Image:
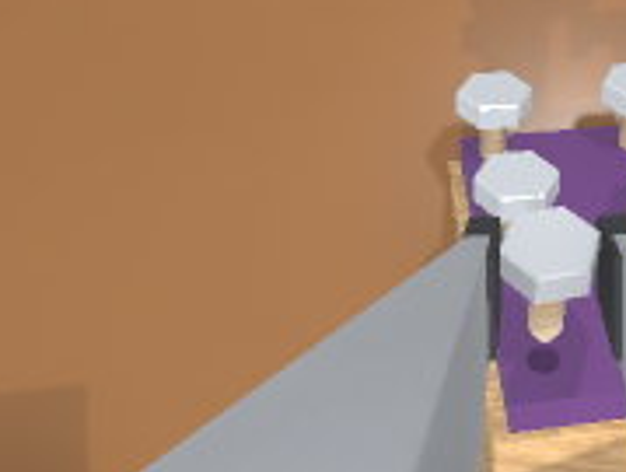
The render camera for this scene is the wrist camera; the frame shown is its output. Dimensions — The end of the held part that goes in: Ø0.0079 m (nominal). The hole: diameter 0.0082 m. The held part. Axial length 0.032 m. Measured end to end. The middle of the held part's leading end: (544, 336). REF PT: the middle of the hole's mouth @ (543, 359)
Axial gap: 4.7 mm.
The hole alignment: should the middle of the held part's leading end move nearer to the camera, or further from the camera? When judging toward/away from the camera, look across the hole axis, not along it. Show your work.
Leading end at (544, 336), hole at (543, 359)
Gap along the axis ≈ 4.7 mm
Pushed straight in, it lands at (544, 350)
Its miss has a component of 9.0 px further from the camera
Scale that way ≈ 3.36 px/mm
Offset = 9.0 / 3.36 = 2.7 mm
Answer: nearer

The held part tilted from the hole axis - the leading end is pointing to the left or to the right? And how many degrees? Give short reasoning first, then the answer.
Leading end at (544, 336)
30 mm back along its center line: (550, 247)
If it were straight, that would be at (550, 240)
The difference has a component of 0.1 px to the right
At about 4.87 px/mm, that's 0.1 / 4.87 = 0.0 mm
Its rear end leans asin(0.0 / 30) = 0° that way
Answer: 0°

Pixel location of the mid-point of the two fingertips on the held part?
(548, 257)

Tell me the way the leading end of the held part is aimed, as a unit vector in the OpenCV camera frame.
[-0.01, 0.72, 0.69]

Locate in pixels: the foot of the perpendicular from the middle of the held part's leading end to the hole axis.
(544, 345)
